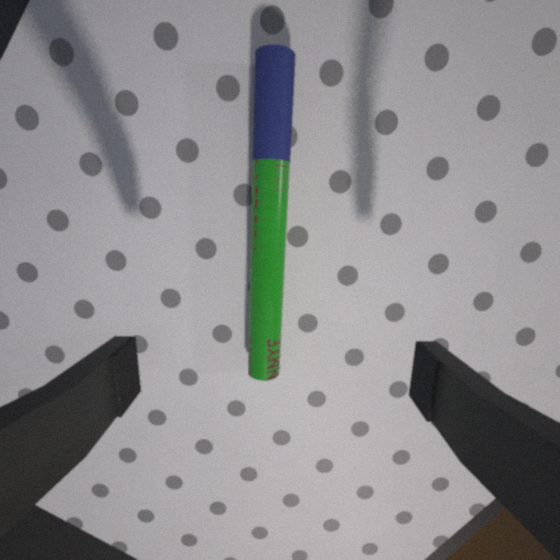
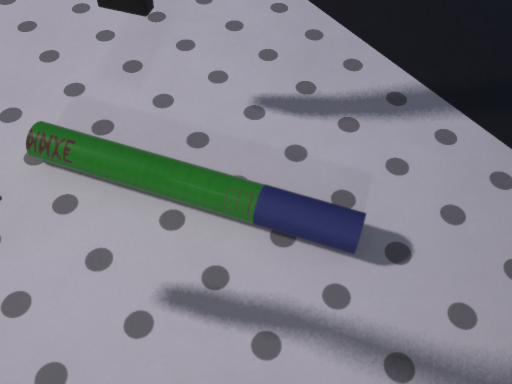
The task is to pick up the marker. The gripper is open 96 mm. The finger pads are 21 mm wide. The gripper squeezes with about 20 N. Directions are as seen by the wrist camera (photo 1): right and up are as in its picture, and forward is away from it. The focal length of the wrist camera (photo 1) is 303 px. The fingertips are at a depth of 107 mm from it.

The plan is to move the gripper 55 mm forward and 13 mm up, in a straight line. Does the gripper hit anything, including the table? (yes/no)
yes

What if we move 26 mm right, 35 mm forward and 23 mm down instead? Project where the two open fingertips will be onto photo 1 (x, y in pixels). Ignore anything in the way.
(229, 391) and (434, 395)

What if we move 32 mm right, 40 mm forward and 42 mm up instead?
(244, 253) and (441, 257)

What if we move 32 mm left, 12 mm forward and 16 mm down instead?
(70, 396) and (315, 400)
